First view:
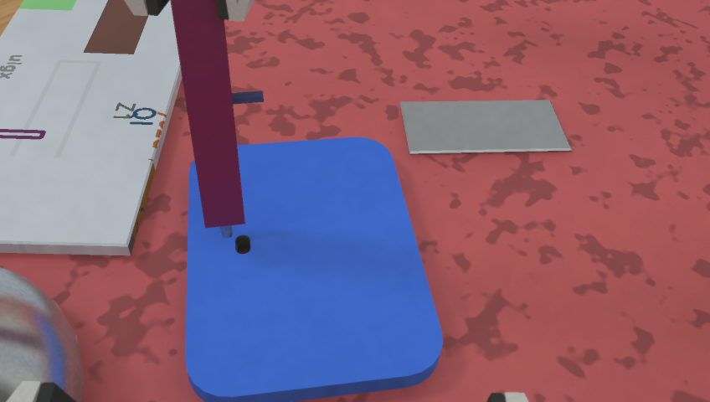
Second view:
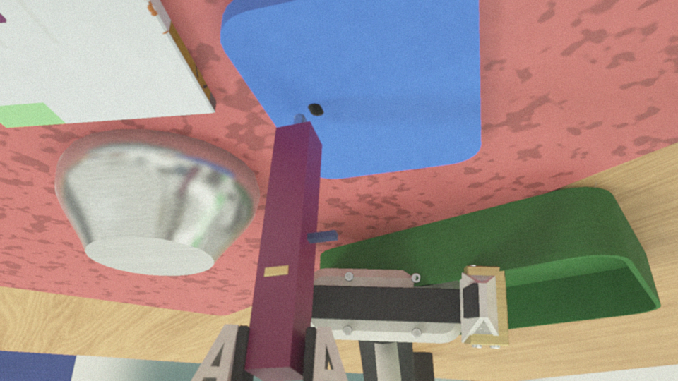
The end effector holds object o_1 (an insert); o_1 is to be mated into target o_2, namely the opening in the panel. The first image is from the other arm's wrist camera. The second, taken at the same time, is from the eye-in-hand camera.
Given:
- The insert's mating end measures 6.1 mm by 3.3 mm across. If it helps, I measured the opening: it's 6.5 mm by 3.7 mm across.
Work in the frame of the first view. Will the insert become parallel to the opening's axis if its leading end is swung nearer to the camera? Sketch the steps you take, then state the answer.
If it were straight, the insert would be seen about 42° from end-on
It's seen about 50° from end-on
Its tail end leans 50 - 42 = 8° further from the camera, so its leading end points nearer to the camera
Final answer: no
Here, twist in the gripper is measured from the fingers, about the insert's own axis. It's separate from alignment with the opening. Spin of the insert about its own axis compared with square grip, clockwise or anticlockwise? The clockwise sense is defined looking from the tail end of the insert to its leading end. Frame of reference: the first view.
anticlockwise
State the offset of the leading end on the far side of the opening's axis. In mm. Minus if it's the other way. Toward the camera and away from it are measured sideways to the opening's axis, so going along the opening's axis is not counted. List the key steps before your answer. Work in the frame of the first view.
The first view: leading end at (226, 231), opening at (242, 244)
The second view: leading end at (301, 119), opening at (316, 109)
Let g be the gap along the axis, d the offset away from the first view's camera, and s the offset to the right in the first view
s ≈ -4.0 mm
In the first view it looks 4.2 mm out along the axis: 0.65 g + 0.76 d + 0.01 s = 4.2
In the second view it looks 3.1 mm out along the axis: 0.81 g - 0.54 d - 0.22 s = 3.1
Solving: g = 4.1 mm, d = 2.1 mm
Final answer: 2.1
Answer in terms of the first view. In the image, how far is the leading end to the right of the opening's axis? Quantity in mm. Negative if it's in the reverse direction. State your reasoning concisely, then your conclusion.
Leading end at (226, 231), opening at (242, 244)
Gap along the axis ≈ 4.2 mm
Pushed straight in, it lands at (228, 240)
Its miss has a component of 14.2 px to the left
Scale that way ≈ 3.54 px/mm
Offset = 14.2 / 3.54 = 4.0 mm
Final answer: -4.0
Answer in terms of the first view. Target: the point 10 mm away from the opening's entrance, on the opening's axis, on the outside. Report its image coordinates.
(240, 221)
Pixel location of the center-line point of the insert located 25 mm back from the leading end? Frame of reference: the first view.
(217, 158)
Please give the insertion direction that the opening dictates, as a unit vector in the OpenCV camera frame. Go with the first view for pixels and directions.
[-0.04, 0.69, 0.72]
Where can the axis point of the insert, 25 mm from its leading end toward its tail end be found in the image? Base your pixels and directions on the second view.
(294, 186)
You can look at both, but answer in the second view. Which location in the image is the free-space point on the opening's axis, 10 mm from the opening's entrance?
(315, 136)
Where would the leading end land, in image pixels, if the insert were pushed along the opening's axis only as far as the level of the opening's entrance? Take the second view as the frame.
(301, 108)
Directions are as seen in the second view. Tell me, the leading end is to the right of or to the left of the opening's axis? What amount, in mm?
4.5 mm left
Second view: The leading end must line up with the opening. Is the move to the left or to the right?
right
